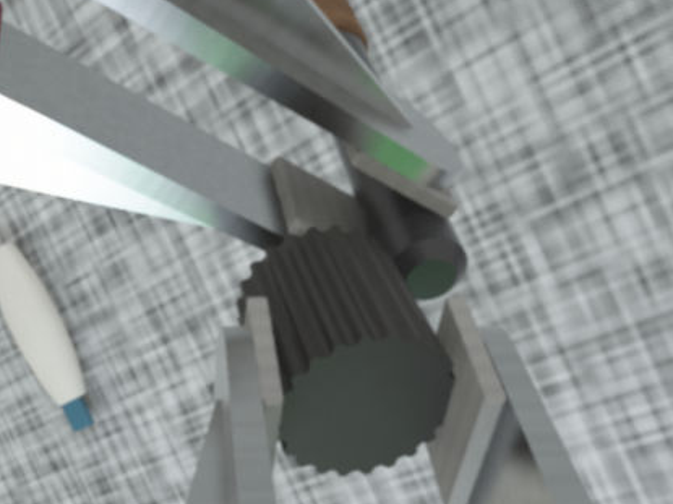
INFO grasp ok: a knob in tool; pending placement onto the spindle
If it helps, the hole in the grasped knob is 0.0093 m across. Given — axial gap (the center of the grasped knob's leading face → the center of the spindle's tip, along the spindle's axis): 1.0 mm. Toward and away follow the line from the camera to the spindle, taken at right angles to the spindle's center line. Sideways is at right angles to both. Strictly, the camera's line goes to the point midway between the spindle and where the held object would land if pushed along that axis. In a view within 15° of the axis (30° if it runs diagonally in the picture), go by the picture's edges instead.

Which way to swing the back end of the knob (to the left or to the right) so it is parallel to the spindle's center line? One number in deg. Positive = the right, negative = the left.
-5
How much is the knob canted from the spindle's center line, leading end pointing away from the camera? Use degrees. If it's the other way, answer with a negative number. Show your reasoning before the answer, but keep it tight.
If it were straight, the knob would be seen about 41° from end-on
It's seen about 38° from end-on
Its back end leans 41 - 38 = 3° nearer to the camera, so its leading end points further from the camera
Final answer: 3
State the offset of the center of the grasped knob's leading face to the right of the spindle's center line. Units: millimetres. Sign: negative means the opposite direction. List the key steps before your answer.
Leading end at (315, 296), spindle at (431, 280)
Gap along the axis ≈ 1.0 mm
Pushed straight on, it lands at (313, 290)
Its miss has a component of 113.9 px to the left
Scale that way ≈ 9.38 px/mm
Offset = 113.9 / 9.38 = 12.1 mm
Final answer: -12.1
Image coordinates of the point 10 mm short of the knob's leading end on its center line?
(340, 351)
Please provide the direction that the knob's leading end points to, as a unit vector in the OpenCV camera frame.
[-0.12, -0.64, 0.76]
